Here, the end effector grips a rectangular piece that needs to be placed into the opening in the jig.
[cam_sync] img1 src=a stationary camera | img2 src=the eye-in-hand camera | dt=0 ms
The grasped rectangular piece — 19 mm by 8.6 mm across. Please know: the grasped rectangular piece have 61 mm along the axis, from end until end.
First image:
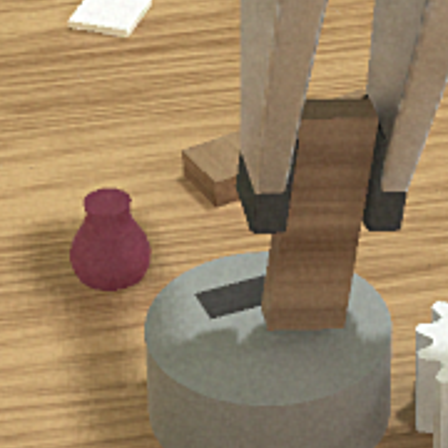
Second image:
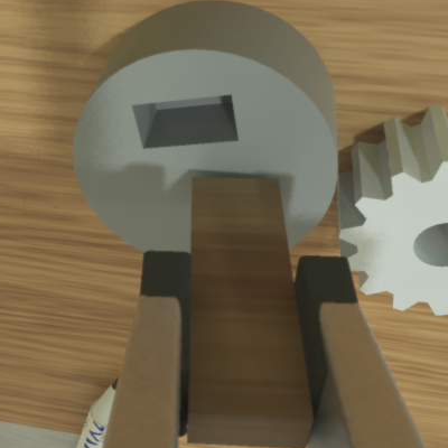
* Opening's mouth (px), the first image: (242,295)
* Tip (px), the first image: (302,318)
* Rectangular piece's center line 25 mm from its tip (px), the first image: (315,234)
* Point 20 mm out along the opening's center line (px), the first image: (241,230)
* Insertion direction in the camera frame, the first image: [0.04, 0.85, 0.53]
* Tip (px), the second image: (233,193)
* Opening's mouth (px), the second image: (185,123)
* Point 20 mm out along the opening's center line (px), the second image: (170,177)
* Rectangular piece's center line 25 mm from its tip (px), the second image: (238,271)
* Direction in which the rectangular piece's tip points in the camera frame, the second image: [0.08, -0.67, 0.74]
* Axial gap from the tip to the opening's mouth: 2.8 mm
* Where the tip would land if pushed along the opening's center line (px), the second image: (234,185)
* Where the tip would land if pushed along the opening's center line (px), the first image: (302,327)
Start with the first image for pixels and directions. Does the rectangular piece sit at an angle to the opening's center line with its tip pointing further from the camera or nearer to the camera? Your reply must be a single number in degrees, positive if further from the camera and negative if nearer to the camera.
-1
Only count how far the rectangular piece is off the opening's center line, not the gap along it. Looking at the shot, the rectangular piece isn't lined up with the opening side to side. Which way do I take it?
Left
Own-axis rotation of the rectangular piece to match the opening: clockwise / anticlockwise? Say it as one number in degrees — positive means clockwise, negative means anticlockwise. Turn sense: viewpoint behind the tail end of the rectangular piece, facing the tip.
-12
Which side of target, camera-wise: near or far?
Near.
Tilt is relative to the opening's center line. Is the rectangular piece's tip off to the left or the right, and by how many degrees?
The left, 7°
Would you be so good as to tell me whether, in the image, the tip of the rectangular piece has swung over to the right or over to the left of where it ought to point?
It has swung 7° over to the left.
